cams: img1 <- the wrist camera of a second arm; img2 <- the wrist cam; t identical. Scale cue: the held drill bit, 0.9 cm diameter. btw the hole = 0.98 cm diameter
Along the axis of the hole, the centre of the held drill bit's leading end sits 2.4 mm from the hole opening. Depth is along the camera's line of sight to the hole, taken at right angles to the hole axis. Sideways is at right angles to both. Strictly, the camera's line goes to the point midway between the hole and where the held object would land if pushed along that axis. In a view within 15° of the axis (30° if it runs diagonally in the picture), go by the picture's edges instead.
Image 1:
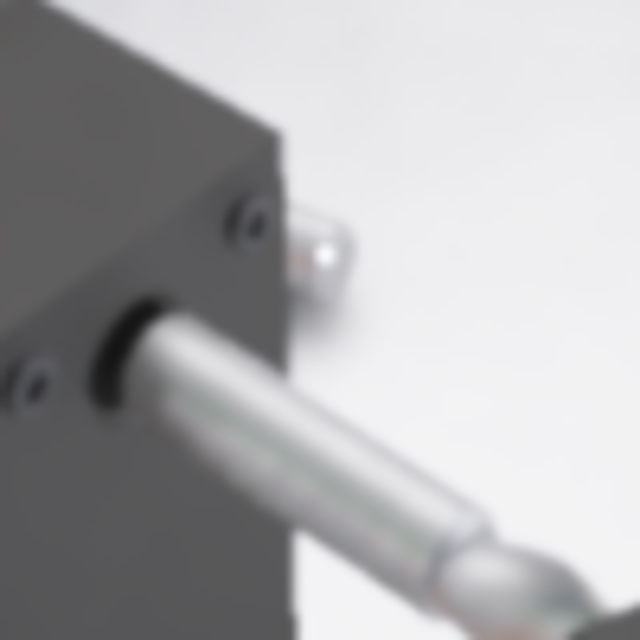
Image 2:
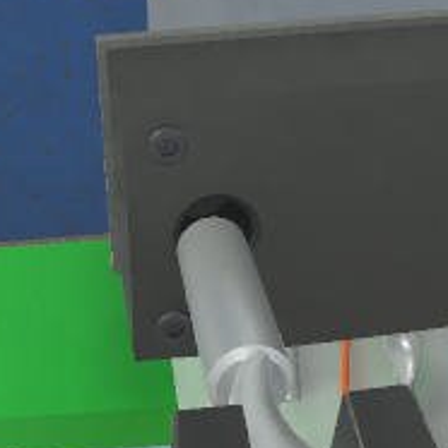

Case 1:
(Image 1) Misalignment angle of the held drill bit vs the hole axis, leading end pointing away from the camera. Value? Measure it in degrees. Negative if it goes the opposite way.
2
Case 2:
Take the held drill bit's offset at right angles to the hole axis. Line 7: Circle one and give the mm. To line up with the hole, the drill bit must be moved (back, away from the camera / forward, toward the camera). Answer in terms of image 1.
Back, away from the camera, 1 mm
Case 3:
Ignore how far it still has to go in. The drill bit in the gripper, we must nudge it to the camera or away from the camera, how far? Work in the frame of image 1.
Away from the camera, 1 mm.
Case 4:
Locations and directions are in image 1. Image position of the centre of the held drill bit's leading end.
[155, 364]
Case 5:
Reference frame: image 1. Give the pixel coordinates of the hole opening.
[136, 360]
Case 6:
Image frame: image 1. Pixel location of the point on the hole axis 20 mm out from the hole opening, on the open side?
[324, 484]
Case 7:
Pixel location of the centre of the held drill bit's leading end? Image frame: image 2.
[211, 245]
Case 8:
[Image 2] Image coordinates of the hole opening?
[217, 235]
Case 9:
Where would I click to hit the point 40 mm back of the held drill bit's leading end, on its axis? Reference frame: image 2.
[263, 432]
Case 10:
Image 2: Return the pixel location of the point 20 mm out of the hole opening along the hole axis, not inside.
[244, 307]
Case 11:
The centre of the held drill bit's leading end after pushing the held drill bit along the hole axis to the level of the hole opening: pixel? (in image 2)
[208, 238]
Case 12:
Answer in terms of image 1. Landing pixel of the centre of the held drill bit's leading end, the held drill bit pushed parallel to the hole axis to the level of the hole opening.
[133, 349]
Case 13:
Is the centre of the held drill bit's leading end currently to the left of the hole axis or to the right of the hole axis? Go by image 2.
left
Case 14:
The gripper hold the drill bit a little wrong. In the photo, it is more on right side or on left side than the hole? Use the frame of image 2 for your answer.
Left side
